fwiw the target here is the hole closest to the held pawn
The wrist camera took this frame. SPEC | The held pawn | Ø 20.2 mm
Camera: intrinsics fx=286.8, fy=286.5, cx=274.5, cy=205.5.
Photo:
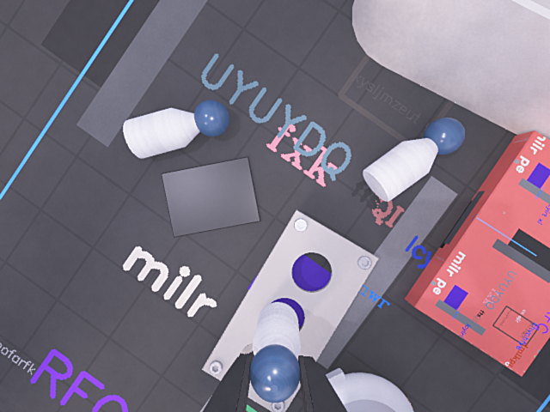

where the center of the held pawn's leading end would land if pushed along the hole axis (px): (278, 320)
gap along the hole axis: 1.6 mm
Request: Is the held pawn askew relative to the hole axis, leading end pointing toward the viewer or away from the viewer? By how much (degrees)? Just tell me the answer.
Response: 0°
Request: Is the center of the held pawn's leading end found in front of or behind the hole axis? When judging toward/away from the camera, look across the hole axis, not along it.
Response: behind
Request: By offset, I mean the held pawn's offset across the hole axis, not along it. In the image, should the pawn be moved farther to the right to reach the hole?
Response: Yes
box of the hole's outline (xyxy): [264, 297, 304, 337]
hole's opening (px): (284, 317)
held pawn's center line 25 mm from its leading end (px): (276, 347)
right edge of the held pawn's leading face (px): (297, 322)
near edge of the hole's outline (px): (285, 297)
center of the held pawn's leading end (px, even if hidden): (277, 321)
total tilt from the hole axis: 0°
